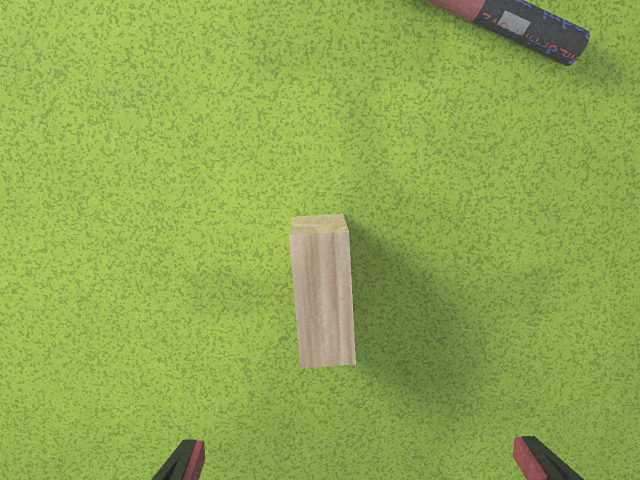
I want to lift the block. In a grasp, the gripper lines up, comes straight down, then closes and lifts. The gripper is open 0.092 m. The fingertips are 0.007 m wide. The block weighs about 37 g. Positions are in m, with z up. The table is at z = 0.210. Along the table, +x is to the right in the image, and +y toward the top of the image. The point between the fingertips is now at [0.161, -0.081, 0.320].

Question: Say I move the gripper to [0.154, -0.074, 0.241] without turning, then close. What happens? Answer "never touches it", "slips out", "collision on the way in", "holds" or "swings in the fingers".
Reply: holds
